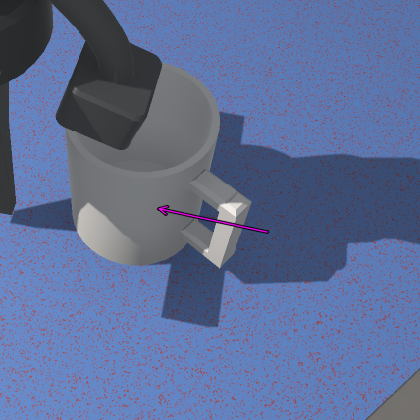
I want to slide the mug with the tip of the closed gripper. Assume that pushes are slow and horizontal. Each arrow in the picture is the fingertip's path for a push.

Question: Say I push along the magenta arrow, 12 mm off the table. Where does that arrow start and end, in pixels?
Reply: From [267, 231] to [159, 208]

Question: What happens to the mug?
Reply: It slides along with almost no turn.
